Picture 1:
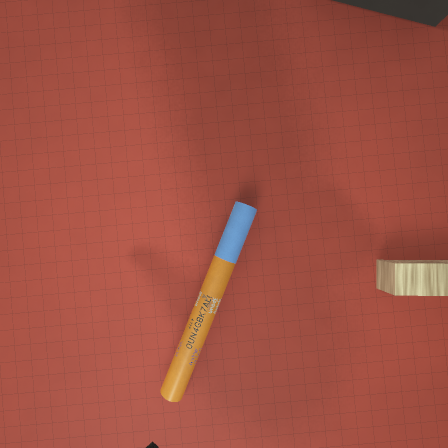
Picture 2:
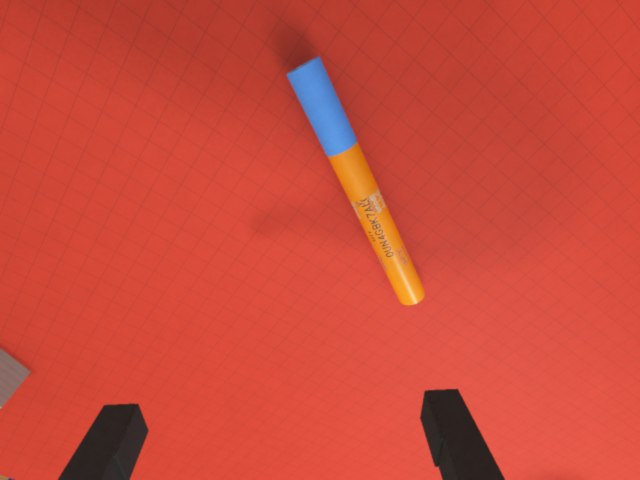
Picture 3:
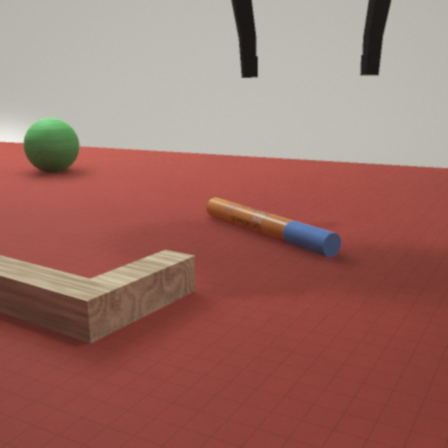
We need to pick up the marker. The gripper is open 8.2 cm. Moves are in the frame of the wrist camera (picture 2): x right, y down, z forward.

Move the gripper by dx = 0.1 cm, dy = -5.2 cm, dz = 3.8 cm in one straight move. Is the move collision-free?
Yes.

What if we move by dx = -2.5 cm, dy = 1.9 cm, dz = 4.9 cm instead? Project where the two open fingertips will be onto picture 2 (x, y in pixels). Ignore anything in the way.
(140, 406) and (332, 397)

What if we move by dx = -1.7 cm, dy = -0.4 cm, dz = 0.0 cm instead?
(86, 405) and (365, 392)

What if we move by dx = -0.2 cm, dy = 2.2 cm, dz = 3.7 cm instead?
(184, 429) and (392, 419)

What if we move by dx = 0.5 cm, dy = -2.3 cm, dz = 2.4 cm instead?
(188, 320) and (416, 311)
